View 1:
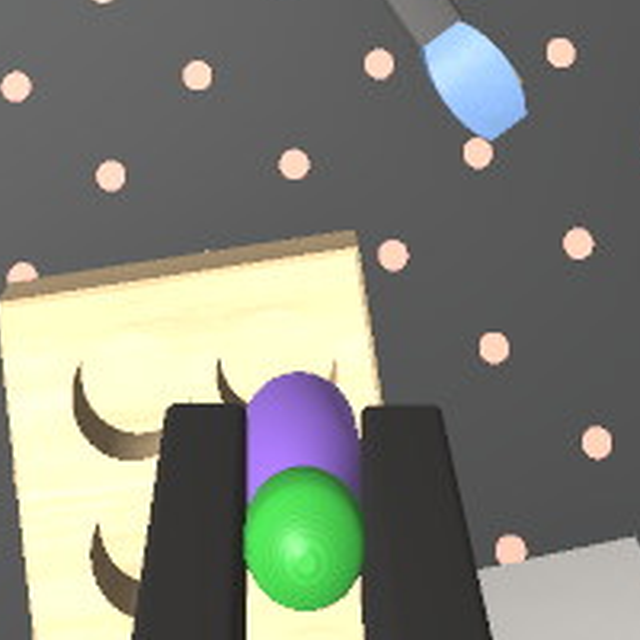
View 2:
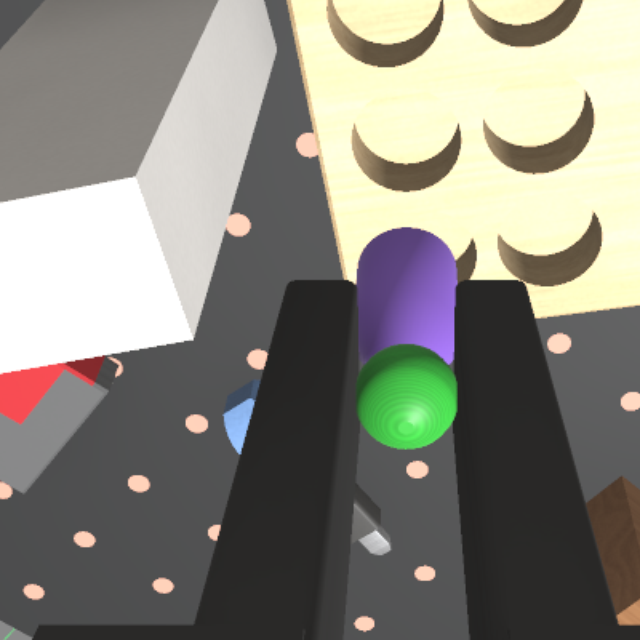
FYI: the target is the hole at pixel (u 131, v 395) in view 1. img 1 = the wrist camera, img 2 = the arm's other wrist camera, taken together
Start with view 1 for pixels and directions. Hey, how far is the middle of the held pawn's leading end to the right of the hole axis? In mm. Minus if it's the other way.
23.8

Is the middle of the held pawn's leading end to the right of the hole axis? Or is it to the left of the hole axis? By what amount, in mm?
right, 23.8 mm
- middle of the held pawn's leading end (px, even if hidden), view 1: (299, 432)
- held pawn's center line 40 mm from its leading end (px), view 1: (306, 558)
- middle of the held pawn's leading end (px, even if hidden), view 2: (406, 270)
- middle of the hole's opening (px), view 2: (549, 240)
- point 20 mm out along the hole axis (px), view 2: (563, 301)
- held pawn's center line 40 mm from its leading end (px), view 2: (406, 422)
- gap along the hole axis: 11.7 mm
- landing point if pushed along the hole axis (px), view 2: (406, 236)
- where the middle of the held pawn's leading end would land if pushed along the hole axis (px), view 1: (298, 403)
